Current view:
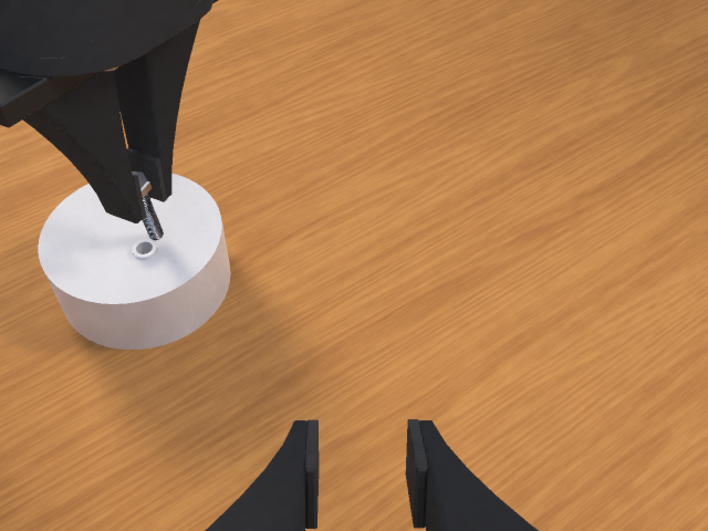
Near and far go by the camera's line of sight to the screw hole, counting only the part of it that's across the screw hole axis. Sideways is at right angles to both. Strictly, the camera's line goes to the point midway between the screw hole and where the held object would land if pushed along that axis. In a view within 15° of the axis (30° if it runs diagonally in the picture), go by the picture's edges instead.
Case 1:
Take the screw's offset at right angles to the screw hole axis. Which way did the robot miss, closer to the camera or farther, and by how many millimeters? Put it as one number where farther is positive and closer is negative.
+4 mm

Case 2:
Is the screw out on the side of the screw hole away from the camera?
Yes

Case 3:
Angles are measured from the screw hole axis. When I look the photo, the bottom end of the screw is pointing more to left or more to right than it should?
right

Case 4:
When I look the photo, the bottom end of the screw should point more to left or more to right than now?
left

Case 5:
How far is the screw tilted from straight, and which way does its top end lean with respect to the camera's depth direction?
10 degrees, top end toward the camera

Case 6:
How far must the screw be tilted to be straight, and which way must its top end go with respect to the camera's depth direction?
10 degrees, top end away from the camera

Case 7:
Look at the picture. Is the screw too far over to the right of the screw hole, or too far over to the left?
right

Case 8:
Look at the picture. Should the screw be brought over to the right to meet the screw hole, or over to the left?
left

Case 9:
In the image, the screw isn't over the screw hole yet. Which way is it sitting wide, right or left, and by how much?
Right, 5 mm
